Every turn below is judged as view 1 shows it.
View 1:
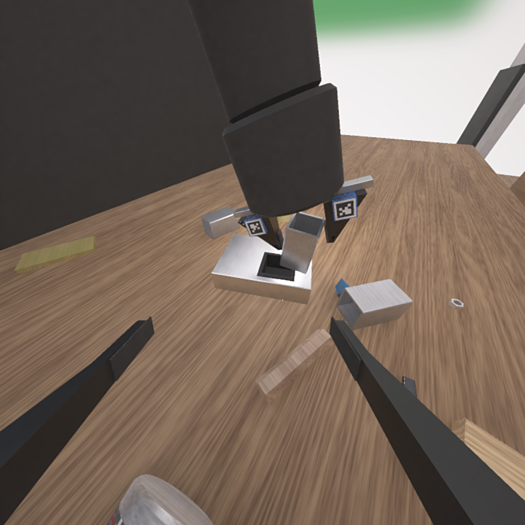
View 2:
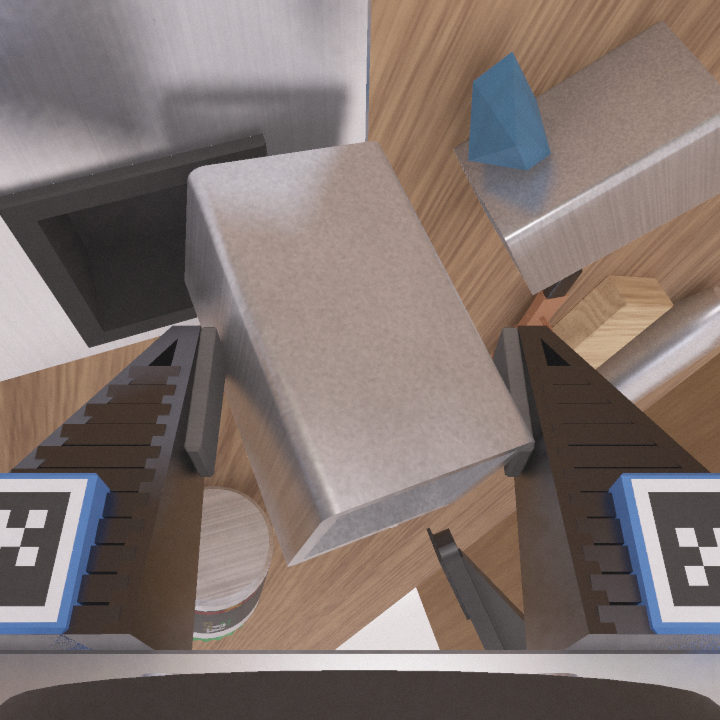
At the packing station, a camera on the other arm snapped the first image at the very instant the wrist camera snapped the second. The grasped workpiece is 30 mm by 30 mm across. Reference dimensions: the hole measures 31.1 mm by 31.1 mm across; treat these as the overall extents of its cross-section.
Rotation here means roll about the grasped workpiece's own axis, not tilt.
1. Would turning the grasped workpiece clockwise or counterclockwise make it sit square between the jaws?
counterclockwise
